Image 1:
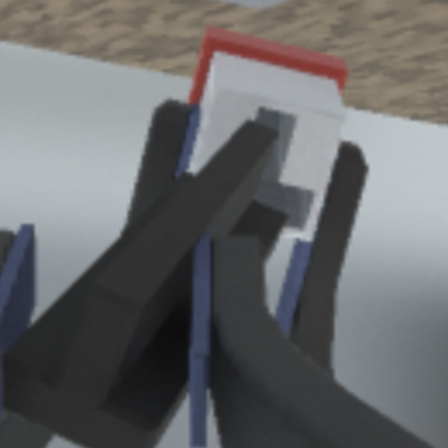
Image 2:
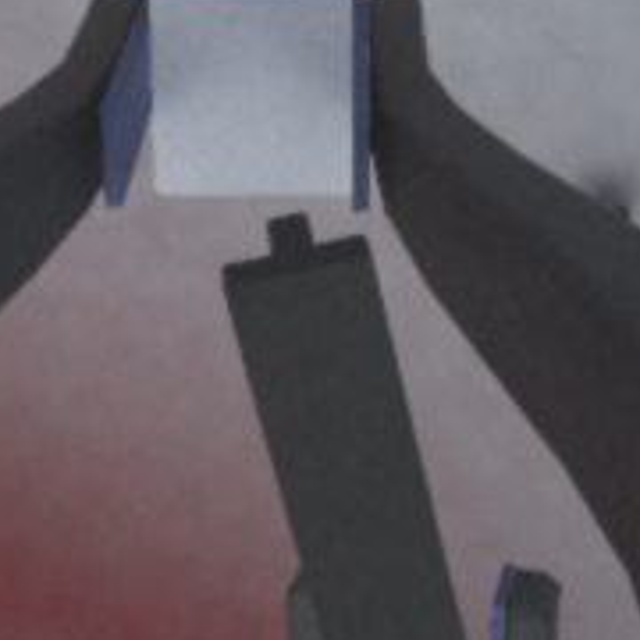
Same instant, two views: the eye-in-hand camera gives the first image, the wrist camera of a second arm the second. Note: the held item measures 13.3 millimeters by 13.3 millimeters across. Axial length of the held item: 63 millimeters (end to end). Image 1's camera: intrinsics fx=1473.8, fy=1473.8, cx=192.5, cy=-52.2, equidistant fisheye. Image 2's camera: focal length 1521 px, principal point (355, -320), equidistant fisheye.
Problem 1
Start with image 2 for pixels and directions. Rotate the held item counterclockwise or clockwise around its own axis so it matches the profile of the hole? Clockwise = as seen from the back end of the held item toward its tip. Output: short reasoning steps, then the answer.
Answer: Across its tip, its midline runs from (224, 253) to (355, 223)
Matched to the hole, that would run from (224, 250) to (356, 225)
So it's rolled about 7° clockwise
So: counterclockwise

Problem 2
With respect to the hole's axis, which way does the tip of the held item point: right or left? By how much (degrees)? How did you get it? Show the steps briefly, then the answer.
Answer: Tip at (290, 238)
30 mm back along its center line: (360, 506)
If it were straight, that would be at (294, 513)
The difference has a component of 65.6 px right
At about 10.38 px/mm, that's 65.6 / 10.38 = 6.3 mm
Its back end leans asin(6.3 / 30) = 12° that way, so its tip points left
So: 12° left

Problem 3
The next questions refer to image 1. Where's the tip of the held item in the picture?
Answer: (243, 175)

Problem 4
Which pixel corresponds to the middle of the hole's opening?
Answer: (263, 165)

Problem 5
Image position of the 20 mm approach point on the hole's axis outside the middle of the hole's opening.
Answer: (268, 220)

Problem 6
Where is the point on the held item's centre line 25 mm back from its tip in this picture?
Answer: (197, 233)

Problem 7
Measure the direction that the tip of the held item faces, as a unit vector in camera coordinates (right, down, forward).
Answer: [0.22, -0.09, 0.97]

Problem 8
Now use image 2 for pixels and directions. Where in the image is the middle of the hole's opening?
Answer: (259, 164)

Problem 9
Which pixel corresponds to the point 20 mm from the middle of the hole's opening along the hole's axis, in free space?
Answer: (262, 362)

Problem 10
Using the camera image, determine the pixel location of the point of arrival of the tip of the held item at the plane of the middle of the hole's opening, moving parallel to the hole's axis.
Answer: (289, 163)

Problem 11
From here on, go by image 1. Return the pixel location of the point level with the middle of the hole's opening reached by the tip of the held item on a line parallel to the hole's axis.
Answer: (243, 157)
